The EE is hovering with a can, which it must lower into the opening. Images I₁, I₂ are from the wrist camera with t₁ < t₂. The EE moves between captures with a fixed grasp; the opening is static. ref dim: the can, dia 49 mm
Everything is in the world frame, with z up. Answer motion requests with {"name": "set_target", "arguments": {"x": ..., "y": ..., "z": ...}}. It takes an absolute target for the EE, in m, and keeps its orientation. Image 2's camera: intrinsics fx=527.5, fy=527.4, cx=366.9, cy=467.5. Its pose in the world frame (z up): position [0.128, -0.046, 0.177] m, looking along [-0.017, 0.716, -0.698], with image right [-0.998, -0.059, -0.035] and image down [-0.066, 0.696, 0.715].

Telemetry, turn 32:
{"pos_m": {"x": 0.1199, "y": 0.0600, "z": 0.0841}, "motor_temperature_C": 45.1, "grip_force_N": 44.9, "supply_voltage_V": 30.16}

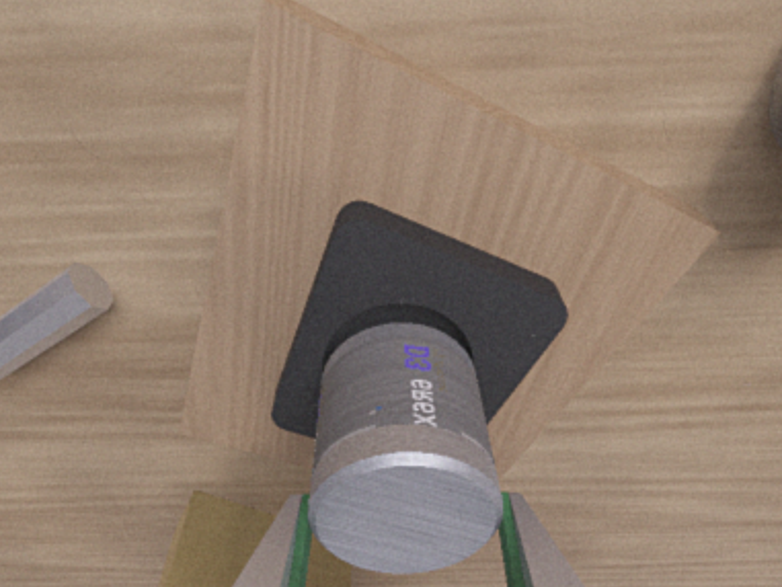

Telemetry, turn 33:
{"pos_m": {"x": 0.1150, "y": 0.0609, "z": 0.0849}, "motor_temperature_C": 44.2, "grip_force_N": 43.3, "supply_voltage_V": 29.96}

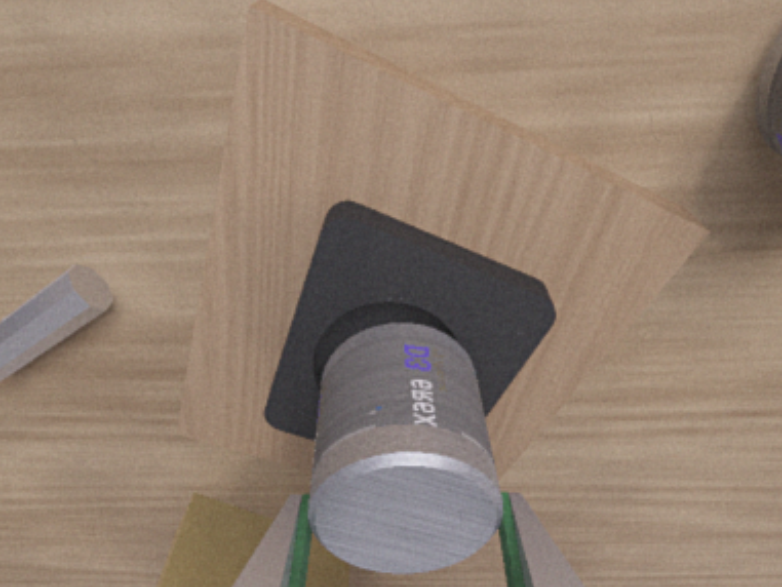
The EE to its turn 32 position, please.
{"name": "set_target", "arguments": {"x": 0.1199, "y": 0.0600, "z": 0.0841}}
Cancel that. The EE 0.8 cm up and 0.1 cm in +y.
{"name": "set_target", "arguments": {"x": 0.1150, "y": 0.0619, "z": 0.0929}}
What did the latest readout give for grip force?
43.3 N
